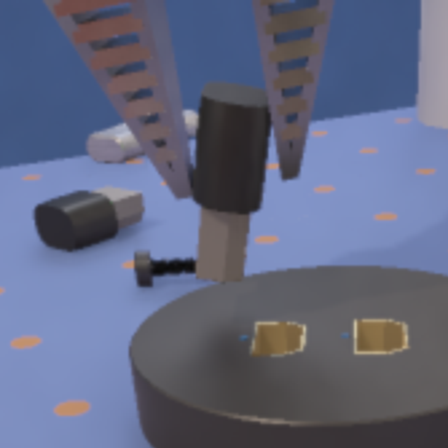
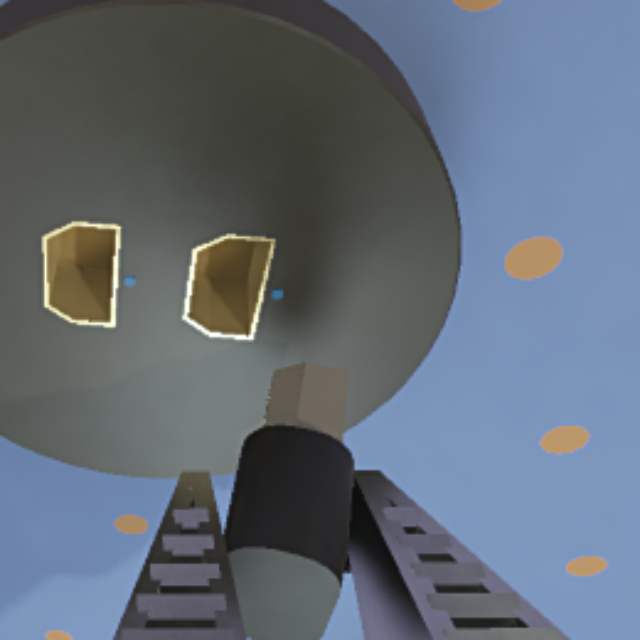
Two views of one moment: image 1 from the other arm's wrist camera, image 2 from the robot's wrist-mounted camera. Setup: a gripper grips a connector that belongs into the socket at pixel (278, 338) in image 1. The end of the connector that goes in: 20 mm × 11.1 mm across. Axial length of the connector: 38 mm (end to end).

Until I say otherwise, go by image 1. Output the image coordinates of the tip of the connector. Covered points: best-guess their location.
[221, 268]

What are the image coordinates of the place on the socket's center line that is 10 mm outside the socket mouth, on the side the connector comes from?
[276, 296]

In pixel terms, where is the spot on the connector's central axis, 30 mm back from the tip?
[234, 132]

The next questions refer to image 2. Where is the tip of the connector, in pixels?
[301, 406]

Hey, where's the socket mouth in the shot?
[225, 288]

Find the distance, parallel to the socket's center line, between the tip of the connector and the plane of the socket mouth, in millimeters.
12.6 mm

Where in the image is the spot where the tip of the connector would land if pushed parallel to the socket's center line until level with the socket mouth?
[295, 354]

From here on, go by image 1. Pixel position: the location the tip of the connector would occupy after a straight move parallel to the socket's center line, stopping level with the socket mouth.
[225, 319]

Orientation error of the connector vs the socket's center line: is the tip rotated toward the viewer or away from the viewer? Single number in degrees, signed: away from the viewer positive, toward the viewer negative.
1

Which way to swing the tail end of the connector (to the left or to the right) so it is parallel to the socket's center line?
Left

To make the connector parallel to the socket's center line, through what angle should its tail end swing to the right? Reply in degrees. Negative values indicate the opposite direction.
-10

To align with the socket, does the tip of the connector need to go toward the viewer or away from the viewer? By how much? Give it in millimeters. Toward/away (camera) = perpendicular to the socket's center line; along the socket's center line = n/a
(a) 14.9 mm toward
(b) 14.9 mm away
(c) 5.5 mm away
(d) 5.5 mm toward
a

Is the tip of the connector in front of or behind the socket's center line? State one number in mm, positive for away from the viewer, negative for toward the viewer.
14.9
